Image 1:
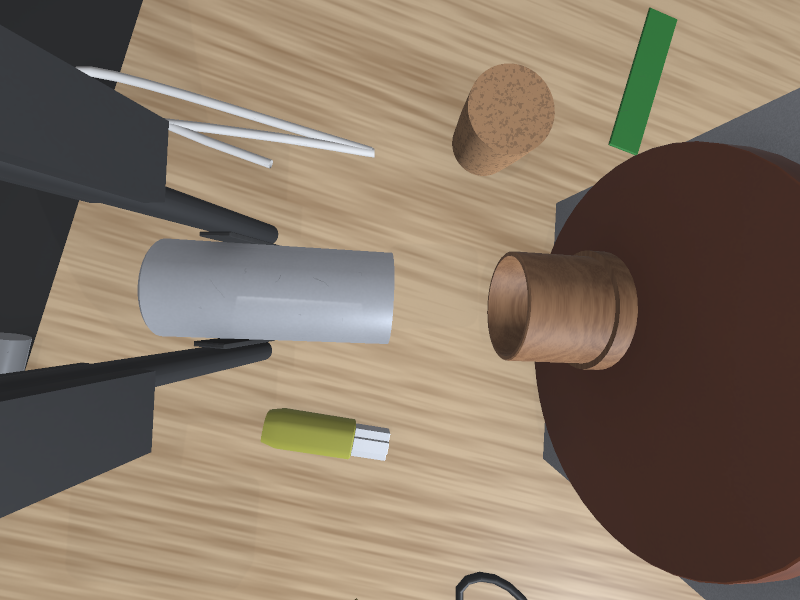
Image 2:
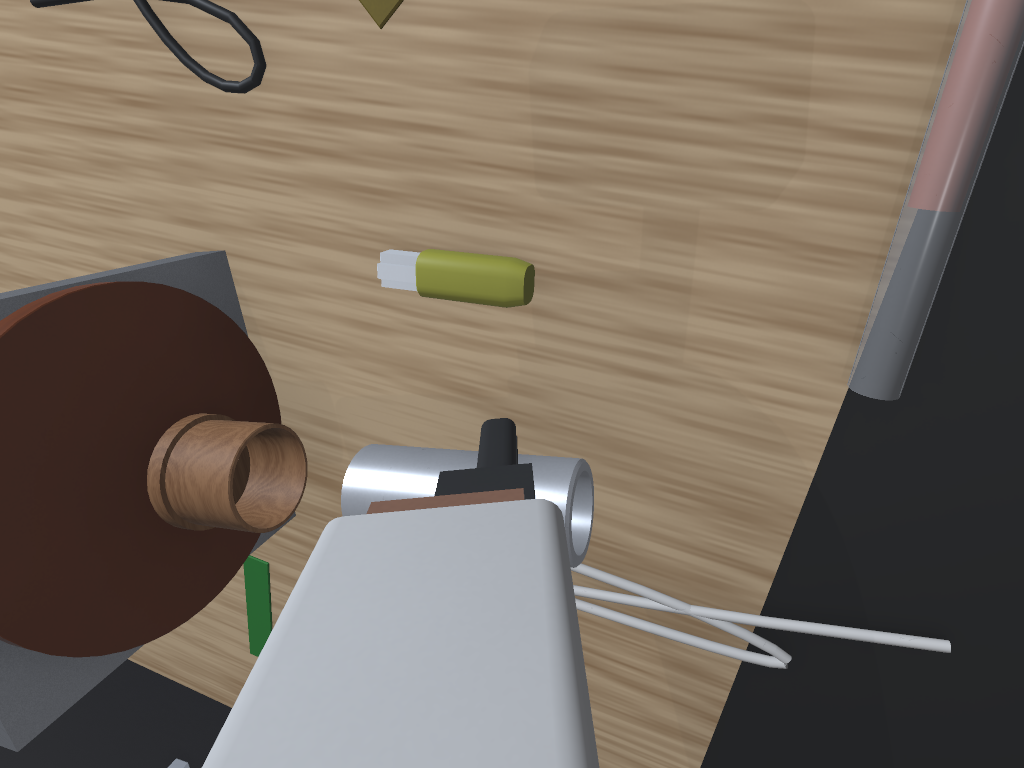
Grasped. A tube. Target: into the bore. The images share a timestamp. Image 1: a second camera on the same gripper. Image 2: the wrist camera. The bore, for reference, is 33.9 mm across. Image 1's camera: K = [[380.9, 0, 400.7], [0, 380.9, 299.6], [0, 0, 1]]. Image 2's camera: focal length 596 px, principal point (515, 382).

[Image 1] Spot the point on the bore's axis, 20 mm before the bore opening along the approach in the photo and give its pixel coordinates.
(447, 302)
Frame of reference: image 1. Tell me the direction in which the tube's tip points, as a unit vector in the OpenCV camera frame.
[0.99, 0.05, 0.12]
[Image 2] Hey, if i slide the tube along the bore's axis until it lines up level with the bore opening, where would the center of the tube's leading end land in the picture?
(269, 480)
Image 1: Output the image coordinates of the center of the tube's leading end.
(389, 298)
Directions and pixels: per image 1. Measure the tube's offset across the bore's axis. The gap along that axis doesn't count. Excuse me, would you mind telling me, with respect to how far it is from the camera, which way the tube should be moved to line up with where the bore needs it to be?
Farther from the camera
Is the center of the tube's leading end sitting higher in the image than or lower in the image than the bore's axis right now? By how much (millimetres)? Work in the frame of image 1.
0.4 mm higher
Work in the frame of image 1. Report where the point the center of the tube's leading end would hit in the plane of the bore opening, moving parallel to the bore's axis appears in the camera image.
(506, 304)
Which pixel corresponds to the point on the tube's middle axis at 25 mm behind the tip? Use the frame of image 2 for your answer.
(440, 498)
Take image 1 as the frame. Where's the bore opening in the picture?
(505, 305)
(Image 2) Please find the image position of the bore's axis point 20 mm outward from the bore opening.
(320, 482)
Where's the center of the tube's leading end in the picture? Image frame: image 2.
(370, 490)
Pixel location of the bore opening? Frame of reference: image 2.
(272, 477)
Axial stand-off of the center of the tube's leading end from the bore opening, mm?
39.8 mm
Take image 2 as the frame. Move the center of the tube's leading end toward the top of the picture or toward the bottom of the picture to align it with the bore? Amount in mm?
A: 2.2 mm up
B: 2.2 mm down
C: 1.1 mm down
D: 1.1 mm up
D
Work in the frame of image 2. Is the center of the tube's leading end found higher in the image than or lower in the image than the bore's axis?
Lower
